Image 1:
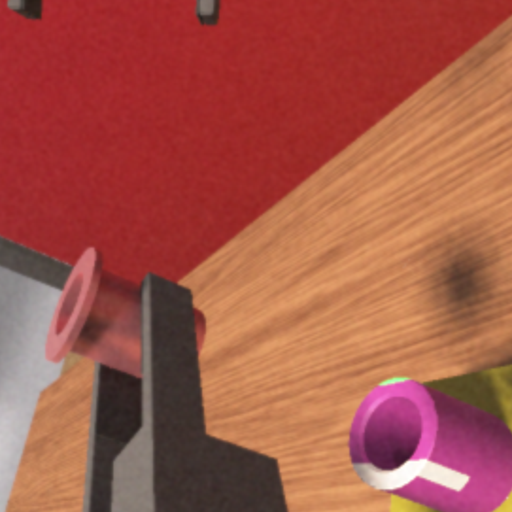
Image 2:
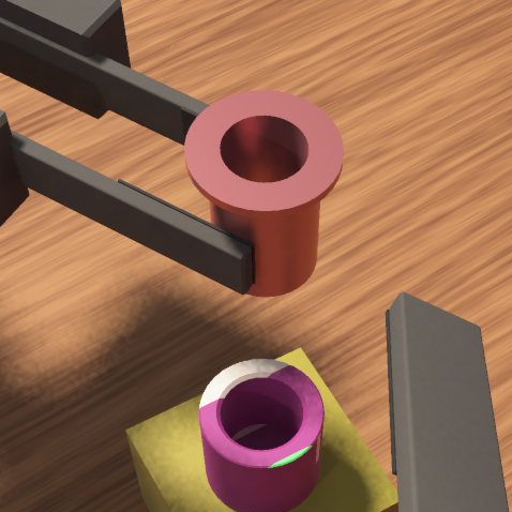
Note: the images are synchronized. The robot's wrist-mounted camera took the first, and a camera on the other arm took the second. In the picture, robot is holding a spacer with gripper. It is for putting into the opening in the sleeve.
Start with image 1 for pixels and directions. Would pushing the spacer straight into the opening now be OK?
Not yet. Shift the spacer 1.3 mm toward the viewer. Then guide it straight in.
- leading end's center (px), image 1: [183, 348]
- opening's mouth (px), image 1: [388, 431]
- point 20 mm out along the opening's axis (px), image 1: [334, 410]
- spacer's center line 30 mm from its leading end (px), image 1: [77, 306]
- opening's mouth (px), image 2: [261, 411]
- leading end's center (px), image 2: [265, 254]
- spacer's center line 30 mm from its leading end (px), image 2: [264, 156]
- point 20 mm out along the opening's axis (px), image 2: [261, 372]
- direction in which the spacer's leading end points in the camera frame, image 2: [-0.06, 0.48, 0.87]
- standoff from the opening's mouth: 68.8 mm
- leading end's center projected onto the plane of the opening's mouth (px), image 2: [267, 412]
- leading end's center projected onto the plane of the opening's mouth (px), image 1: [386, 429]
